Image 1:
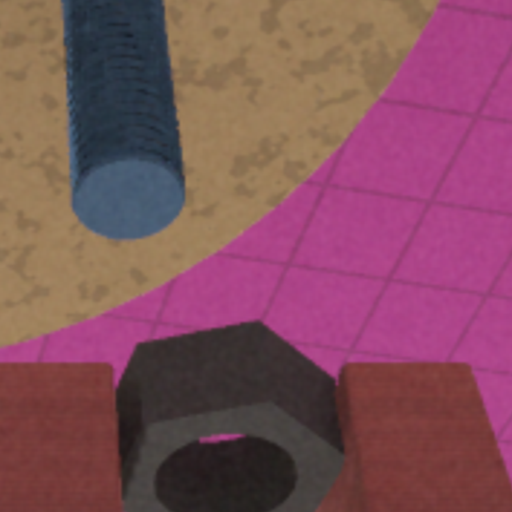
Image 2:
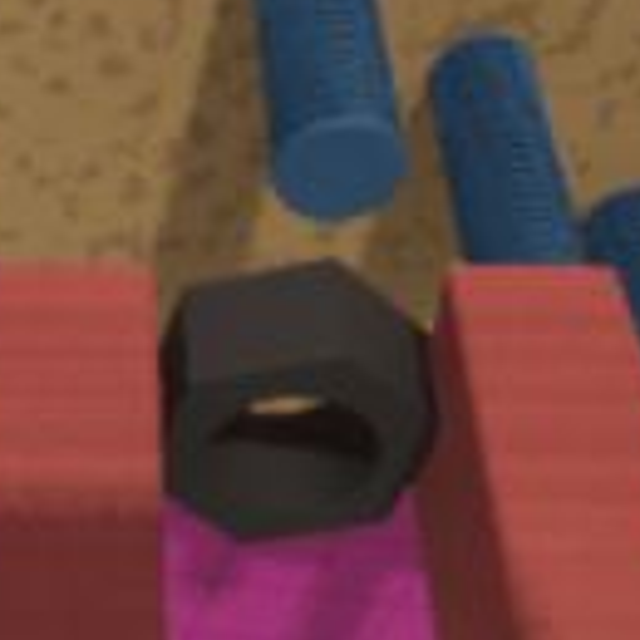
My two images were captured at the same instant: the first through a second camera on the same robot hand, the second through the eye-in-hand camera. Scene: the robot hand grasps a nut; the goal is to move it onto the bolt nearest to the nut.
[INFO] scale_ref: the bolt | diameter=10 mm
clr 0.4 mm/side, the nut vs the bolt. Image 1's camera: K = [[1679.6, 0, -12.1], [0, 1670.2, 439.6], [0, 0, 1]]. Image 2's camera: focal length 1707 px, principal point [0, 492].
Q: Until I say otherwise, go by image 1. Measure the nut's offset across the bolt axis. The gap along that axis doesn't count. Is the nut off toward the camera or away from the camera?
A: away from the camera
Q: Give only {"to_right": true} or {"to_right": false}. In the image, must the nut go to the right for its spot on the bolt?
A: {"to_right": false}
